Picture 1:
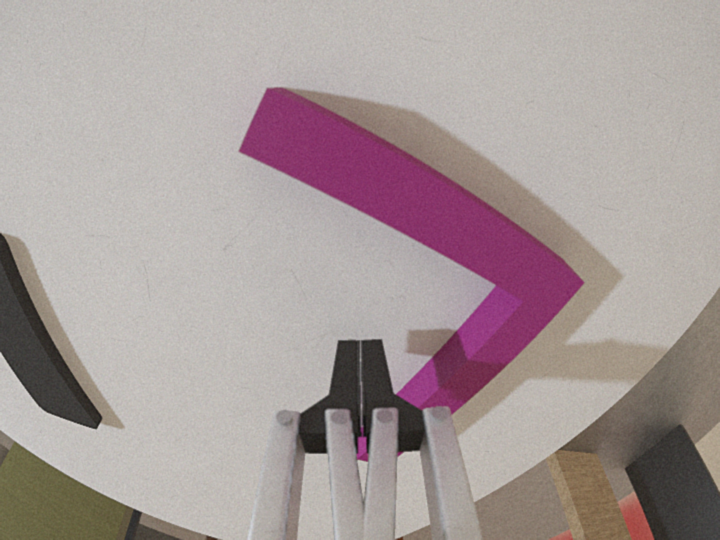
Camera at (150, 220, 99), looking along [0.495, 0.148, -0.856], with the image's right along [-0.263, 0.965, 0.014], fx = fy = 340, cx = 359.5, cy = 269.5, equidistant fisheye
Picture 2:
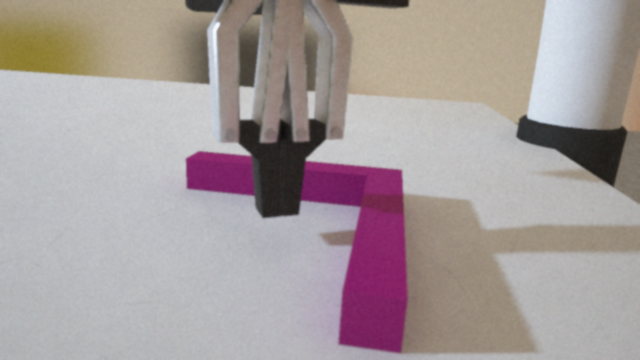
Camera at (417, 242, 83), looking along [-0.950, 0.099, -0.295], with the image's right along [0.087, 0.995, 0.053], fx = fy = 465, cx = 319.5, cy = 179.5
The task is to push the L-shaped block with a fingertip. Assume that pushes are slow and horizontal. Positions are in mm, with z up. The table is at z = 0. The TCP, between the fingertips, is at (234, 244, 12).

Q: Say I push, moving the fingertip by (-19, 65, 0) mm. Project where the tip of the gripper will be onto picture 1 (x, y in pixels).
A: (531, 341)

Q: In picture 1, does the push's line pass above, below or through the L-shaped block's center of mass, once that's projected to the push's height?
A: Below it

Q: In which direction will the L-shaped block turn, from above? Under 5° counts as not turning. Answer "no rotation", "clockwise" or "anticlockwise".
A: anticlockwise
